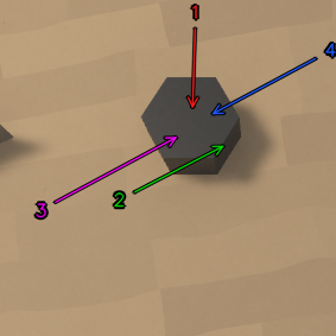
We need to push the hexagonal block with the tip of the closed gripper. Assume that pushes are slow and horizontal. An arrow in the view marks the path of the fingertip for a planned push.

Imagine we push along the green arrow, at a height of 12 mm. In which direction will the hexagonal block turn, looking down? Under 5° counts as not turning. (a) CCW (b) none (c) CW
a
